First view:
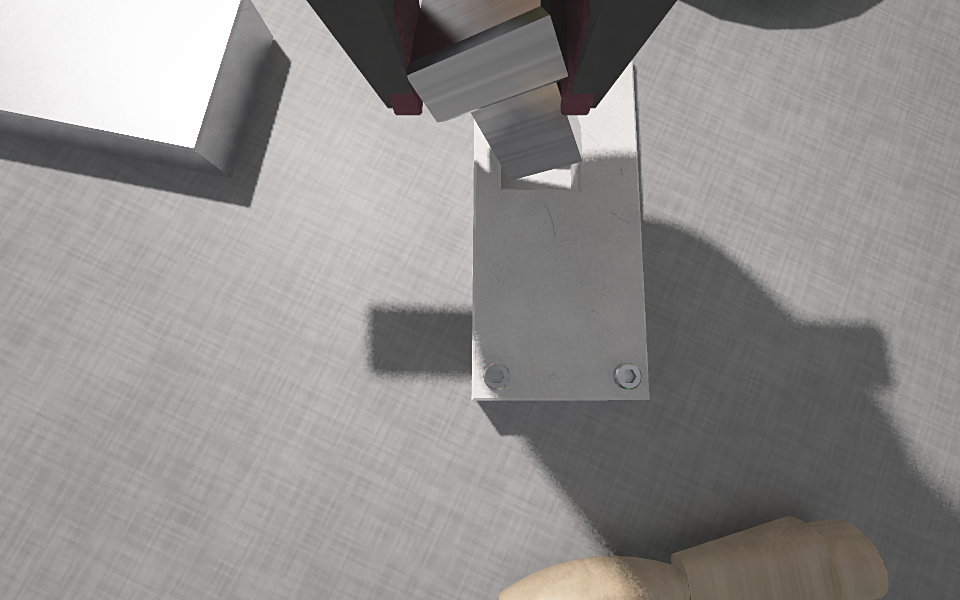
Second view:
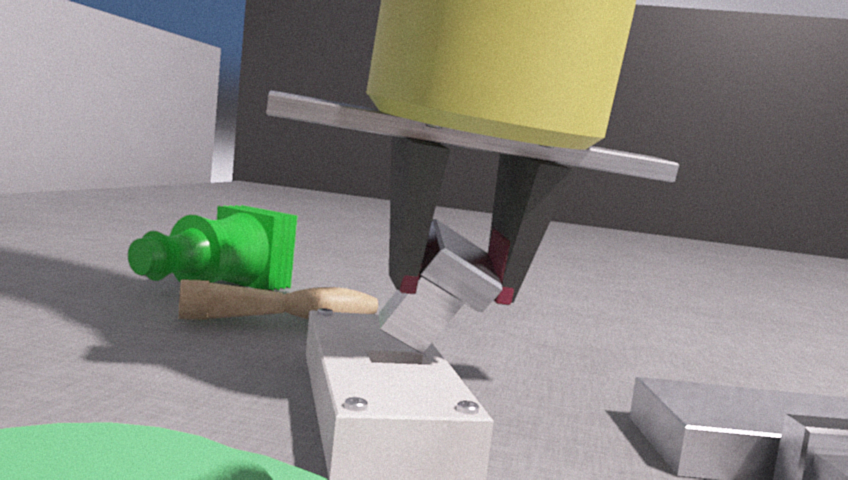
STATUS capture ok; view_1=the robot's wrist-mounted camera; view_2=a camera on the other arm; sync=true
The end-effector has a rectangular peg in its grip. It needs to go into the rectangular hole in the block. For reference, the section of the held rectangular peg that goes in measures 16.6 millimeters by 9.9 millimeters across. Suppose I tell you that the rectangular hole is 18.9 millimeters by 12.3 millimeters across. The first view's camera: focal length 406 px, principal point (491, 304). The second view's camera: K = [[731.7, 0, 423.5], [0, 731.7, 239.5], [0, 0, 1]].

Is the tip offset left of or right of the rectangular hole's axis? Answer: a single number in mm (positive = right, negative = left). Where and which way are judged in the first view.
1
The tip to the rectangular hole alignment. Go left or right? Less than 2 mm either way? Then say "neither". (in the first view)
neither
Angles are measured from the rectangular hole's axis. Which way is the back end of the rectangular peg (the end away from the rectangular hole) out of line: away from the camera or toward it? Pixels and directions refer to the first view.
Away from the camera
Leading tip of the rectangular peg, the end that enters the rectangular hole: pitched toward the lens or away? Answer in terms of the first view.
Toward the lens
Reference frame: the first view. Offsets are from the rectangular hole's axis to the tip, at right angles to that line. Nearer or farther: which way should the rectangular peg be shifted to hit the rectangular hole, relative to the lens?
Farther
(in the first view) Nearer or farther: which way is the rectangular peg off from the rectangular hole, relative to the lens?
Nearer
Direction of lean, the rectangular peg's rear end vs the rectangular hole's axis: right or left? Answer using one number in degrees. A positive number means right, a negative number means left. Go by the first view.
-32
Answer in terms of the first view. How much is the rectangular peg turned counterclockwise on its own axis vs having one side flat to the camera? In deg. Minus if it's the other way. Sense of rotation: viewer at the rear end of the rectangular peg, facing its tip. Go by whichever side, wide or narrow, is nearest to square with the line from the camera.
-17
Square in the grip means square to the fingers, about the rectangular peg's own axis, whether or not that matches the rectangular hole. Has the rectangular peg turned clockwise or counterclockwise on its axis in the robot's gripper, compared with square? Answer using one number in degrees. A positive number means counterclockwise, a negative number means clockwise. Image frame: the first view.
-4
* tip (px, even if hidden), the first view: (545, 156)
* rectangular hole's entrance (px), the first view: (539, 164)
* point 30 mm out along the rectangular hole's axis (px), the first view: (569, 79)
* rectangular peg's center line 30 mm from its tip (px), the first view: (490, 29)
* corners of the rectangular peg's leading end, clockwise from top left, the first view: (514, 151), (579, 132), (580, 162), (513, 179)
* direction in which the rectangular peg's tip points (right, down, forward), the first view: [0.41, 0.40, 0.82]
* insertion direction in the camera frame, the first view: [-0.05, 0.14, 0.99]
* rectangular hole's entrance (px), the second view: (398, 357)
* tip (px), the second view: (399, 333)
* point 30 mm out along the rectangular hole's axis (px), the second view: (408, 265)
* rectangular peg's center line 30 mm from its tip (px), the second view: (456, 264)
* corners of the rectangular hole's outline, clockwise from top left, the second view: (366, 350), (423, 353), (431, 364), (371, 362)
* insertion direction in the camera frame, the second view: [-0.11, 0.99, 0.13]
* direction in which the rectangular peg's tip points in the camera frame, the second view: [-0.60, 0.75, 0.28]
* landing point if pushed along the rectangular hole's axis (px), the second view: (397, 355)
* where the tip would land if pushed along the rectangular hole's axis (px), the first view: (540, 171)
